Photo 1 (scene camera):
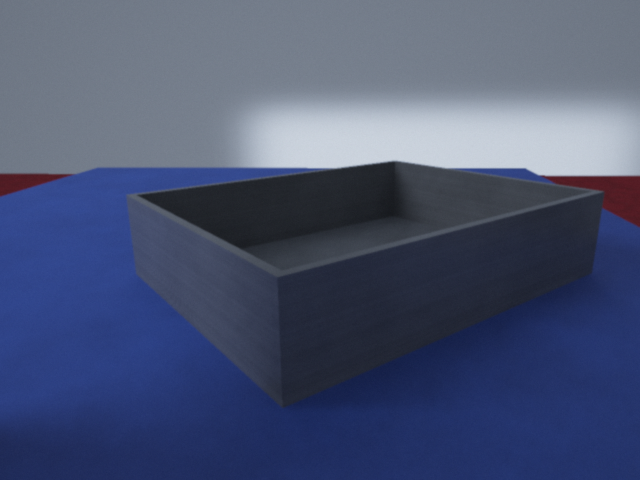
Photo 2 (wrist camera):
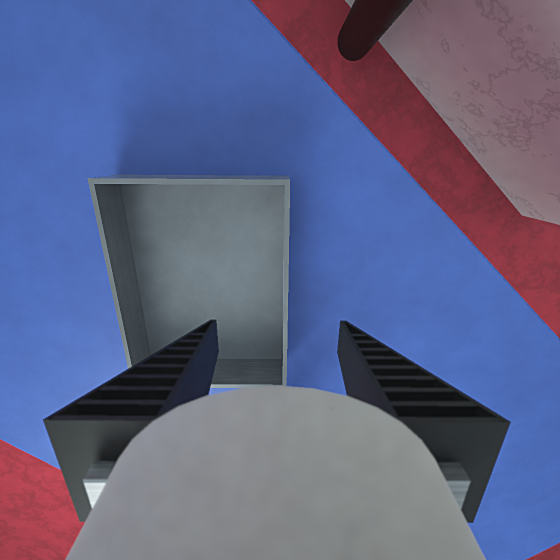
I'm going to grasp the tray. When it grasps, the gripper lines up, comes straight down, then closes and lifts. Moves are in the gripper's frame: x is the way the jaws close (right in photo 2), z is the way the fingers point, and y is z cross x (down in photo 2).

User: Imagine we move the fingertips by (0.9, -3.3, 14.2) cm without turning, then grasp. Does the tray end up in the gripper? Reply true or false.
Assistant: true

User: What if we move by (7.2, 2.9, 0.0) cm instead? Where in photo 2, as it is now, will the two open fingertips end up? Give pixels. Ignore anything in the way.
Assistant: (361, 384) and (473, 385)

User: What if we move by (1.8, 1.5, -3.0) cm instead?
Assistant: (251, 406) and (393, 407)

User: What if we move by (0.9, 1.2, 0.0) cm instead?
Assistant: (236, 357) and (354, 357)

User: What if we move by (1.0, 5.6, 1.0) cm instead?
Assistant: (244, 410) and (344, 411)
